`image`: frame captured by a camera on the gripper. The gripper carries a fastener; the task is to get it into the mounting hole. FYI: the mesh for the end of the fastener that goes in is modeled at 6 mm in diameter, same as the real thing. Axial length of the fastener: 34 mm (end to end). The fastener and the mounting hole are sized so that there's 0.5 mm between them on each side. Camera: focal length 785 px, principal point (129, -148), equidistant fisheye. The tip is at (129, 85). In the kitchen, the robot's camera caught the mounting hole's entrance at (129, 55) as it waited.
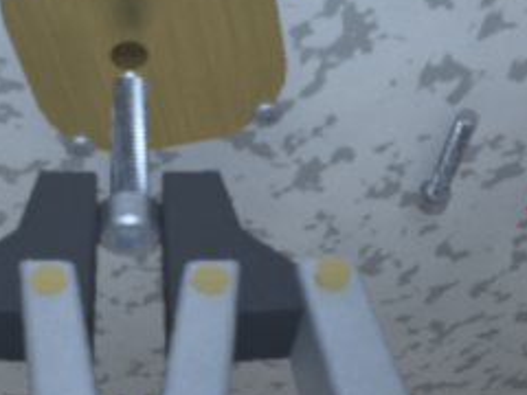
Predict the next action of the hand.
Move the fastener 0.8 mm away from the camera. Then push it straight in.

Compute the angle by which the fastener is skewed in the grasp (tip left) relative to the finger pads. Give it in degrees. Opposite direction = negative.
-0.1
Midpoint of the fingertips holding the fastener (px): (129, 200)
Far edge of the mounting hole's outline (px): (129, 69)
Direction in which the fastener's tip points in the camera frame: [0.00, -0.41, 0.91]
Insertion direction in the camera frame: [0.00, -0.42, 0.91]
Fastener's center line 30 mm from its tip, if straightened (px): (130, 221)
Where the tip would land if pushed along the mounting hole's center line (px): (129, 52)
